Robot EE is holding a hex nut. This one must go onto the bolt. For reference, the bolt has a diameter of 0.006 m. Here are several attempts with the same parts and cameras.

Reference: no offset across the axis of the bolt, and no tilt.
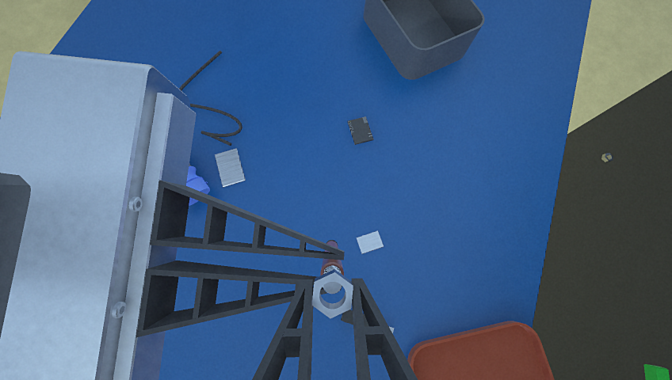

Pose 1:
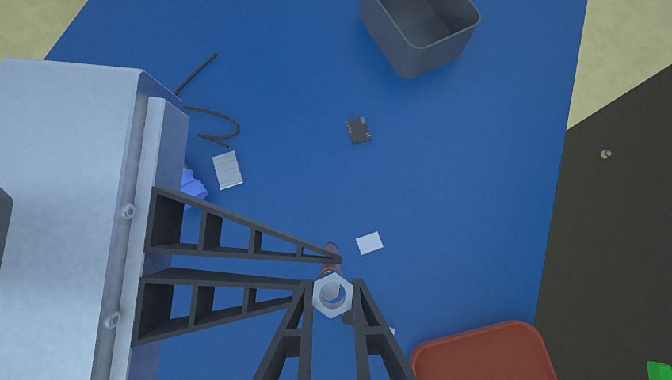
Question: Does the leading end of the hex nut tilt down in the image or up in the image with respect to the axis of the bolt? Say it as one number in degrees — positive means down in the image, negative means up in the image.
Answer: 0
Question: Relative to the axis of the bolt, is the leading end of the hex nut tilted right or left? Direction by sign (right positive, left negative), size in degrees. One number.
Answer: 0
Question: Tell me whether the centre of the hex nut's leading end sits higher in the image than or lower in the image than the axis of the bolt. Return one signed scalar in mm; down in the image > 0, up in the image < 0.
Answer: -1.4

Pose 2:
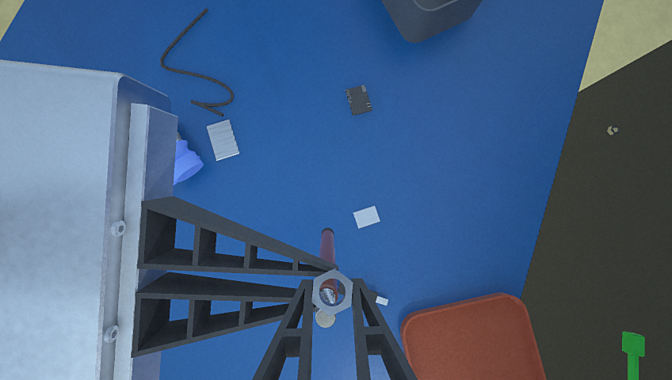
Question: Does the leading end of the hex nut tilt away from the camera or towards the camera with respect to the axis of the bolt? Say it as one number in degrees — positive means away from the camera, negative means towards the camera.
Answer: 15
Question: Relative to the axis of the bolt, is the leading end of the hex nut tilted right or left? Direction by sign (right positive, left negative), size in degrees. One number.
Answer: 1
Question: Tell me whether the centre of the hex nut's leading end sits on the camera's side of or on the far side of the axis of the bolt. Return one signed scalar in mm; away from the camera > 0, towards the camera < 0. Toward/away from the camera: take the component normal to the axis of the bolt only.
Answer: -10.4

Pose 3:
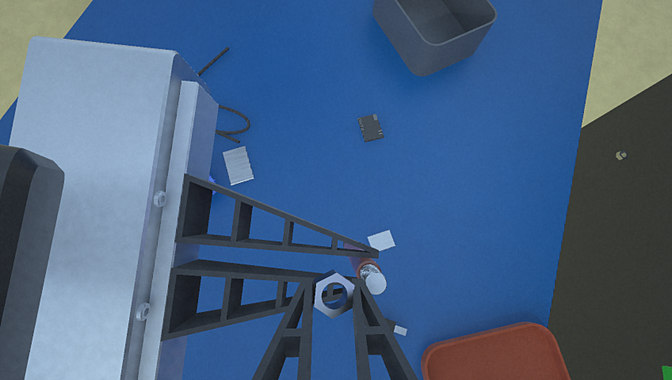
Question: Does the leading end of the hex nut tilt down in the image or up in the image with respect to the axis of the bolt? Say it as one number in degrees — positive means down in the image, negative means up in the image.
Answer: -1
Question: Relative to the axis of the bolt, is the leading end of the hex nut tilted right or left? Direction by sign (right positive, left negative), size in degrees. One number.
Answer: -11
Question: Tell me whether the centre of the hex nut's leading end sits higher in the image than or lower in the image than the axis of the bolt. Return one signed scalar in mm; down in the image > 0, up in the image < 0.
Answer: 1.4

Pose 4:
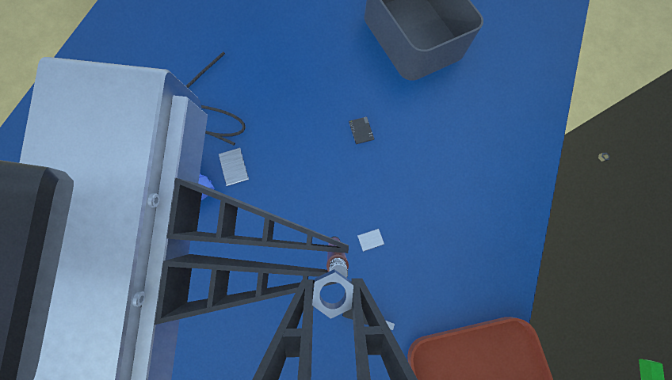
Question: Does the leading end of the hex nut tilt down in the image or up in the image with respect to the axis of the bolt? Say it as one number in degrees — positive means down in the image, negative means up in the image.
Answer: 0
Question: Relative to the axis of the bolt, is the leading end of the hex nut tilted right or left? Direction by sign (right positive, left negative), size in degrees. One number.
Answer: -2
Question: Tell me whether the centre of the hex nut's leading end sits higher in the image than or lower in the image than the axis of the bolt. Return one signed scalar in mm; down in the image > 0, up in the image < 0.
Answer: 1.7

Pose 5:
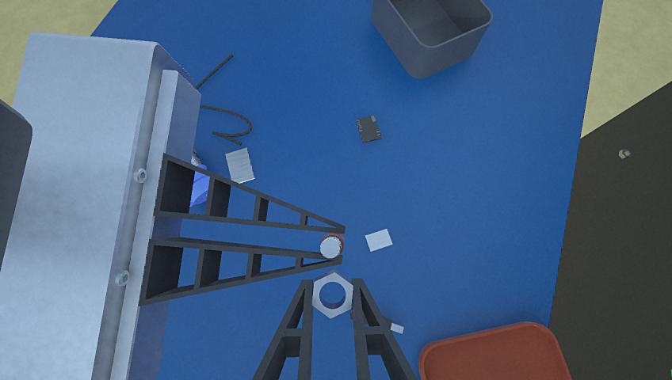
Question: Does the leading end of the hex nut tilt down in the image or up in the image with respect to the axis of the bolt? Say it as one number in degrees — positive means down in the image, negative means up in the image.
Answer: -2
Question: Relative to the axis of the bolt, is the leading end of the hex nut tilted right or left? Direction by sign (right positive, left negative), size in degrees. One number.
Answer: -2
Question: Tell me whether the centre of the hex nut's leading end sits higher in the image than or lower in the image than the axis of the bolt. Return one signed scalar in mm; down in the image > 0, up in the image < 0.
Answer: 10.4
